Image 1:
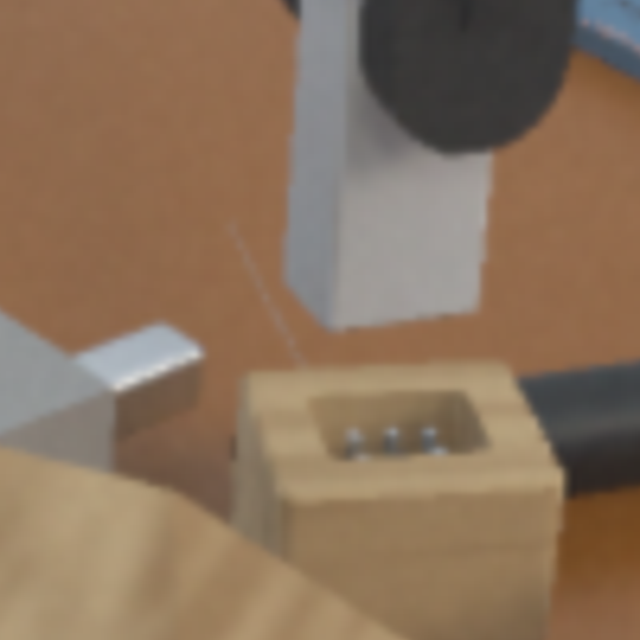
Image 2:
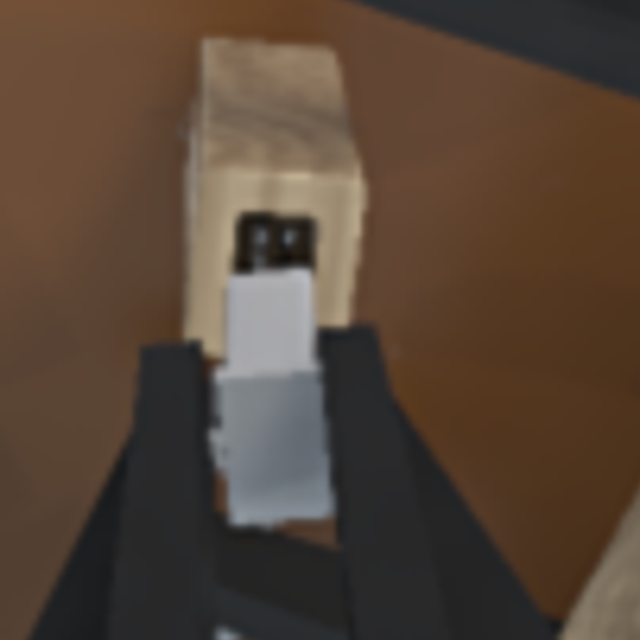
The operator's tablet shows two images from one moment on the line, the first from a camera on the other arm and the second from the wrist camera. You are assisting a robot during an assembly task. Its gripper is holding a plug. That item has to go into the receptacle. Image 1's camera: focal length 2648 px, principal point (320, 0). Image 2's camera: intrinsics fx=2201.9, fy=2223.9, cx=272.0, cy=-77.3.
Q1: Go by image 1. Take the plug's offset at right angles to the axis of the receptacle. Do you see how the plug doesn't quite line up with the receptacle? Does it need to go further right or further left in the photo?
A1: It needs to go further right.
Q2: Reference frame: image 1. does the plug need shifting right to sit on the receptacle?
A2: yes
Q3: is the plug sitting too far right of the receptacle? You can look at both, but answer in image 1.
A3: no
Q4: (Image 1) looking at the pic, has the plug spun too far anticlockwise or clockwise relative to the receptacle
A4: anticlockwise
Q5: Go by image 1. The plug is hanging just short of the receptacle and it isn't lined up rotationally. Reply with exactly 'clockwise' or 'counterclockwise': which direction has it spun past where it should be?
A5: counterclockwise
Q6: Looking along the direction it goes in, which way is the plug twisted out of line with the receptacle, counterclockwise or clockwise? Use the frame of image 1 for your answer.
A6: It's twisted 11° counterclockwise out of line.
